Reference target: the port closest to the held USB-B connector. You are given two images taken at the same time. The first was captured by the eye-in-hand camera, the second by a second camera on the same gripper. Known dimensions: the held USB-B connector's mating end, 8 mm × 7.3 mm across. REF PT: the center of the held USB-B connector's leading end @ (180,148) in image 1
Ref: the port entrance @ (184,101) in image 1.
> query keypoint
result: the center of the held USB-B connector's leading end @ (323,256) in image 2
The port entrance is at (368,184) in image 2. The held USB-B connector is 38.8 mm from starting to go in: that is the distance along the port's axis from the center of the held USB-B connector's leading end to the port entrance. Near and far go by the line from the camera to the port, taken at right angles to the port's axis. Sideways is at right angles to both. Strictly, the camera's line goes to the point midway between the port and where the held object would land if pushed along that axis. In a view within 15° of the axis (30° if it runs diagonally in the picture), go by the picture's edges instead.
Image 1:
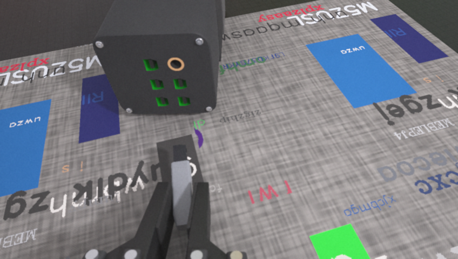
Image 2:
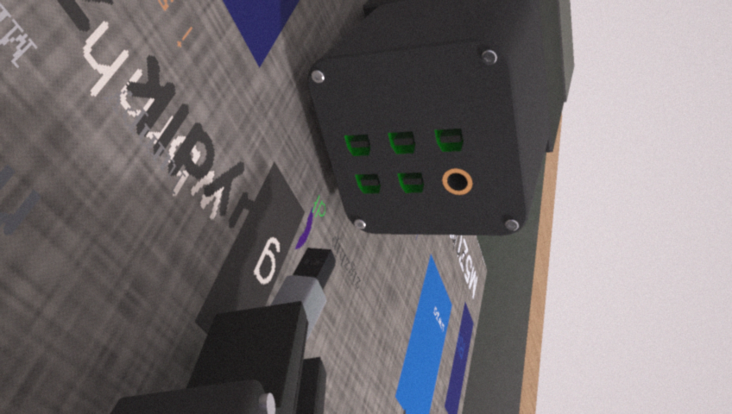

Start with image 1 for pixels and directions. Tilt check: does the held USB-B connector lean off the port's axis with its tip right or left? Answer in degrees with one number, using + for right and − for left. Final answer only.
-9.8
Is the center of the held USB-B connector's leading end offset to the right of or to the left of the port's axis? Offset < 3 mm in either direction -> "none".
none
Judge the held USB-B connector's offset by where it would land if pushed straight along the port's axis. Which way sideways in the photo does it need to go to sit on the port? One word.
left
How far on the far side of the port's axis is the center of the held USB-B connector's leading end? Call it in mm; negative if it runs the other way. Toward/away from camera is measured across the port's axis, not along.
+0.2
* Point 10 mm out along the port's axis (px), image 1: (182,112)
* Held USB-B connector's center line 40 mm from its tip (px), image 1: (184,212)
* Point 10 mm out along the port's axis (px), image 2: (358,199)
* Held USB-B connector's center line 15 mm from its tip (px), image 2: (302,295)
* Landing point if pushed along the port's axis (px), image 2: (368,188)
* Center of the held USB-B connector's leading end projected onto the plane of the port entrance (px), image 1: (187,101)
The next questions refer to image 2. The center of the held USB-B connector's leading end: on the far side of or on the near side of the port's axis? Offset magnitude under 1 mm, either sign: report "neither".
Far side
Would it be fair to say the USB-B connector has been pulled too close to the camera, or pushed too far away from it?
pushed
